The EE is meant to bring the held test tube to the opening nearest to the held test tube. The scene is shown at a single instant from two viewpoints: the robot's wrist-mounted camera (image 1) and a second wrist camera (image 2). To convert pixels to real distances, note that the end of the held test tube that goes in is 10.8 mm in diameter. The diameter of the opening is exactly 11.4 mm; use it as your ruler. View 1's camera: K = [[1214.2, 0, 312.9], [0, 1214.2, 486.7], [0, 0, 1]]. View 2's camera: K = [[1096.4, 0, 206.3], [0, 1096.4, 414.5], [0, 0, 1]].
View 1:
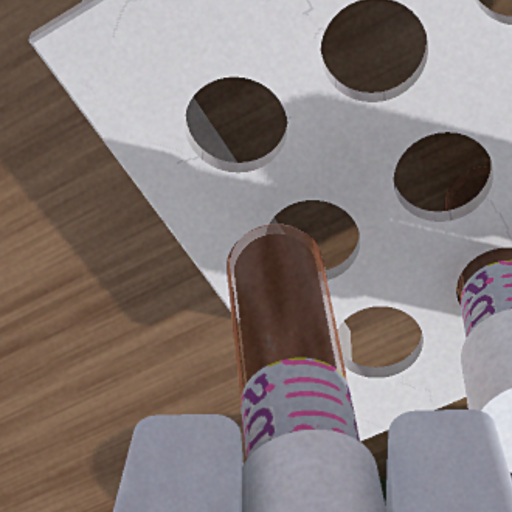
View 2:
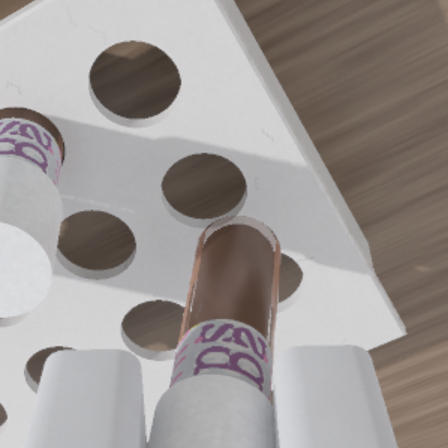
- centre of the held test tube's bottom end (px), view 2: x=239, y=248
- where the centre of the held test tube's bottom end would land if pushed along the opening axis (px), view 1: x=274, y=219
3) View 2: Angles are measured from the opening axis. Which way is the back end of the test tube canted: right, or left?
It's canted left.
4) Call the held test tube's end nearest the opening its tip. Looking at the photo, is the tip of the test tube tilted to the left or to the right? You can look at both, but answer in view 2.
To the right.
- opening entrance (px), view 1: x=312, y=242
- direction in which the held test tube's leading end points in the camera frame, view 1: [-0.11, -0.72, 0.68]
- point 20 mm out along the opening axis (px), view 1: x=314, y=344
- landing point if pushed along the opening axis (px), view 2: x=237, y=212
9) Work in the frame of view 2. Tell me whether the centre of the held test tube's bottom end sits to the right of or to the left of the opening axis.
right
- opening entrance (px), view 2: x=204, y=191
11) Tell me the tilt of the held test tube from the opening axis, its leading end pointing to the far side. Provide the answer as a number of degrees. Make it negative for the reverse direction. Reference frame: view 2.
+3.0
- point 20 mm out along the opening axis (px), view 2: x=205, y=282
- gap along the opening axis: 9 mm
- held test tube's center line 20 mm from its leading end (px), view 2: x=226, y=342
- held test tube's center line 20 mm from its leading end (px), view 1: x=292, y=378
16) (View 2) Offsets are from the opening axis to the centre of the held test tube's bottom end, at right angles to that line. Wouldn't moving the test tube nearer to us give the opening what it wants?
Yes
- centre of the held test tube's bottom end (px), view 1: x=273, y=260
